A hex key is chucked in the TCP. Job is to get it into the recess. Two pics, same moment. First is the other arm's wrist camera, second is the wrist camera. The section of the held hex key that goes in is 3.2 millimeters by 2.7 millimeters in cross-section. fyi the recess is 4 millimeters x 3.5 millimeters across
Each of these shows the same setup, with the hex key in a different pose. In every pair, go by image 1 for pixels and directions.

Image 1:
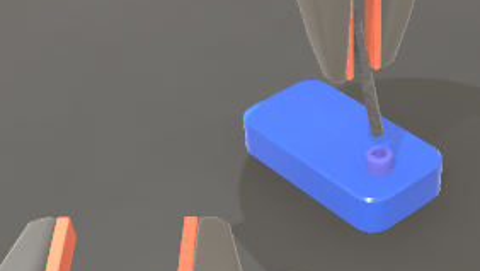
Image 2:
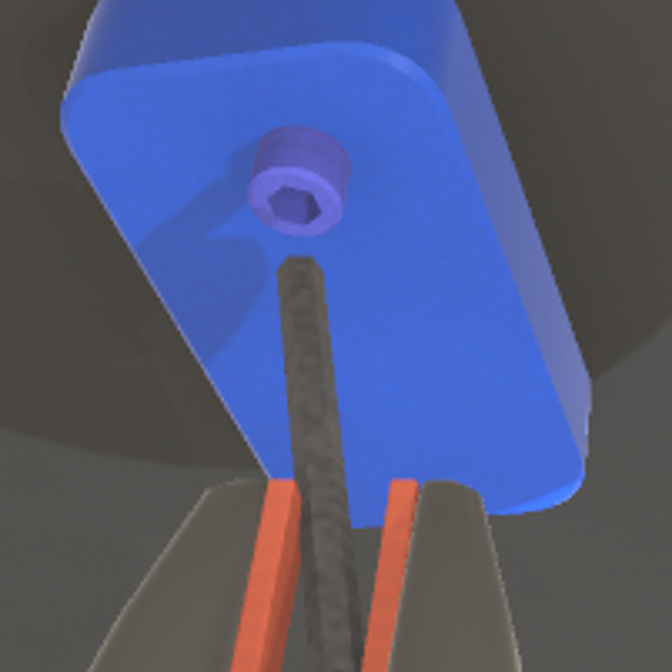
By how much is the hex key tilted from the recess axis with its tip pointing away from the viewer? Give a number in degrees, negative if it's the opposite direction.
+10
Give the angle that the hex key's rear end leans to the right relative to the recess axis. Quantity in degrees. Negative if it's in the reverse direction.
-9
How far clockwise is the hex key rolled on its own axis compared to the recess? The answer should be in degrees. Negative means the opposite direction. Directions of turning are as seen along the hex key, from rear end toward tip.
-10
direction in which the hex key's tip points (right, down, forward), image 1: [0.17, 0.58, 0.80]

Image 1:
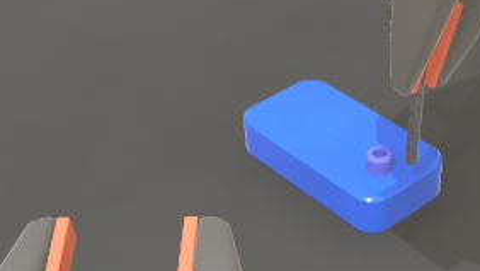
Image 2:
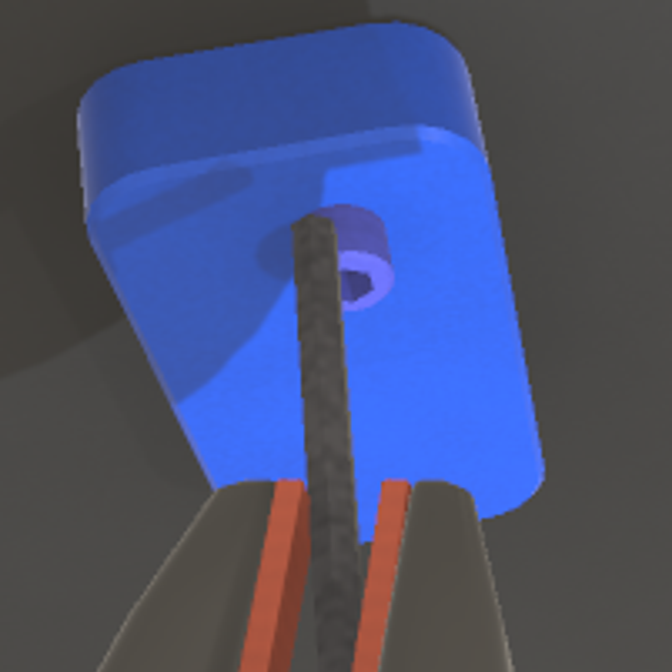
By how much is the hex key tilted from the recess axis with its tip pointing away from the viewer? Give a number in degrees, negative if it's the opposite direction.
-3
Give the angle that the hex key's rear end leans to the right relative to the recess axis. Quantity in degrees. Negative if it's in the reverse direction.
+3
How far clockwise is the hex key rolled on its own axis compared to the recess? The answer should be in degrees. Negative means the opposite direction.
0
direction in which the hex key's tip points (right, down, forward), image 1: [-0.03, 0.74, 0.67]

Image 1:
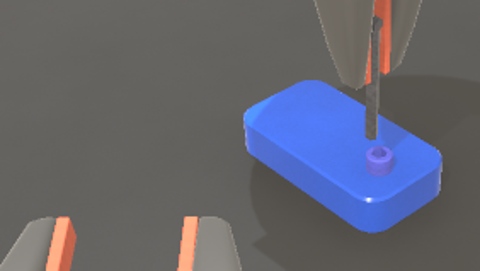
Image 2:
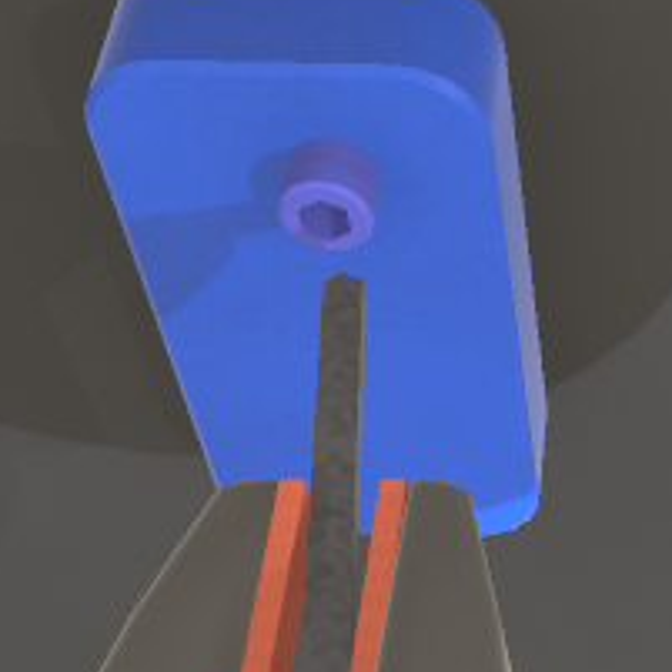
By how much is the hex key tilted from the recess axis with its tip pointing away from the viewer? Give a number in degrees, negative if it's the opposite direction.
+11
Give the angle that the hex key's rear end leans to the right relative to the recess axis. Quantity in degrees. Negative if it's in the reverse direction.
+1
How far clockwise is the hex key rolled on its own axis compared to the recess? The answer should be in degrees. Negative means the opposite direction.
-1
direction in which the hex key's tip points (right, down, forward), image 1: [0.01, 0.56, 0.83]

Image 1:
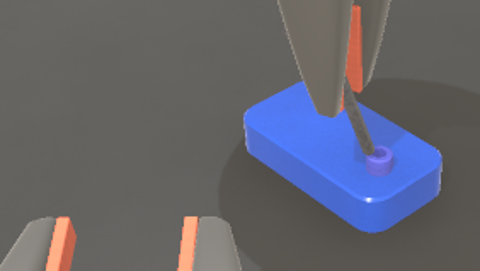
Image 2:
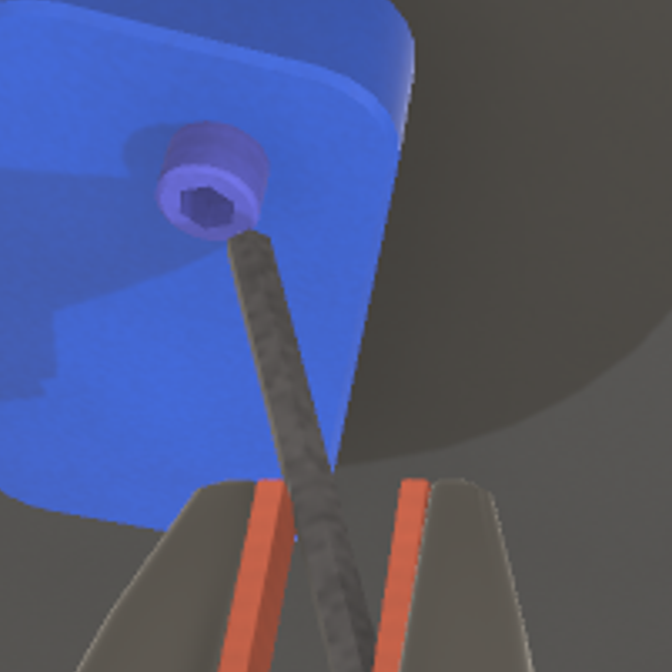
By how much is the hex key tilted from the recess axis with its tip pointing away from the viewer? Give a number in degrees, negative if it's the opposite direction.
+14
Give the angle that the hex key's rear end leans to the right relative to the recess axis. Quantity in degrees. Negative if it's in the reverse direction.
-14
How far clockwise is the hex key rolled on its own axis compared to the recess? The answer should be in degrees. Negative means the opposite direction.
-3
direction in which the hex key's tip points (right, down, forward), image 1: [0.27, 0.51, 0.82]

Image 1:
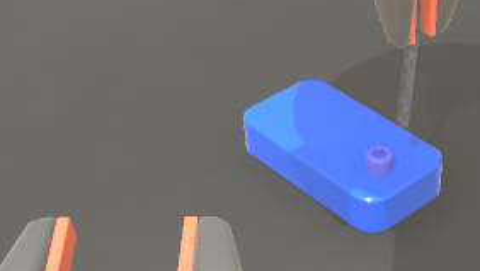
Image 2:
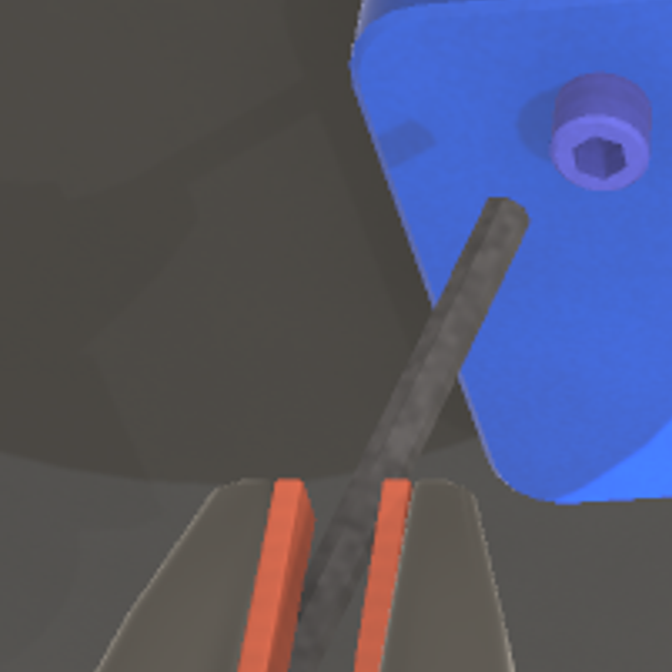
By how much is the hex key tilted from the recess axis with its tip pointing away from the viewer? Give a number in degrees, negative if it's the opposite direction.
-27
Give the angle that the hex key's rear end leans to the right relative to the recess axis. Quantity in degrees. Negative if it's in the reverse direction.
+5
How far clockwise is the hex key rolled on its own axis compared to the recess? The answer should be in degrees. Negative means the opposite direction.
+5
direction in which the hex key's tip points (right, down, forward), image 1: [-0.10, 0.94, 0.31]

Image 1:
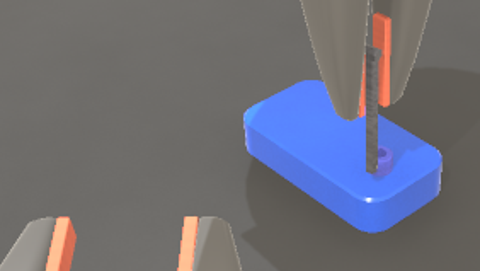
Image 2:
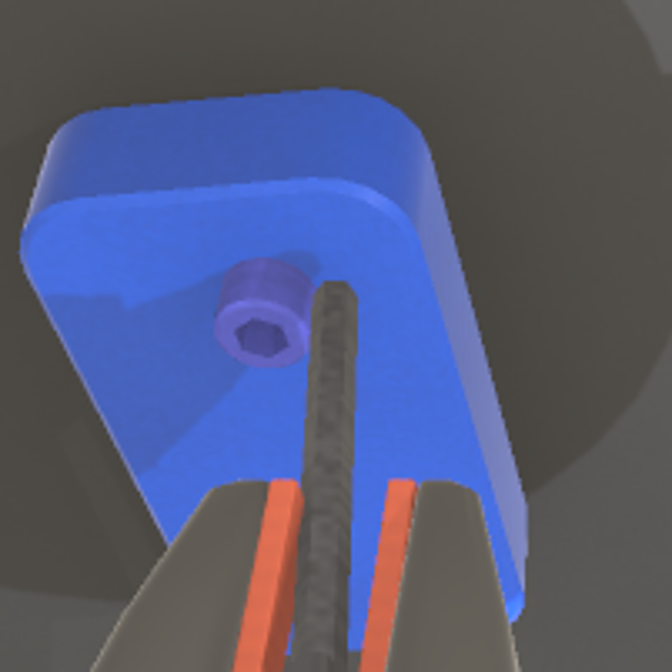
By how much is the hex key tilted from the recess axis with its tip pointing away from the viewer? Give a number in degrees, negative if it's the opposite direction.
+8
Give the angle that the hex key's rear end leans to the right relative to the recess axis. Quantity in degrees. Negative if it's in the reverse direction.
0
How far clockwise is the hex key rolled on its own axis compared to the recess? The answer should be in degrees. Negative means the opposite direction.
-14
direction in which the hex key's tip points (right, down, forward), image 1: [0.02, 0.60, 0.80]
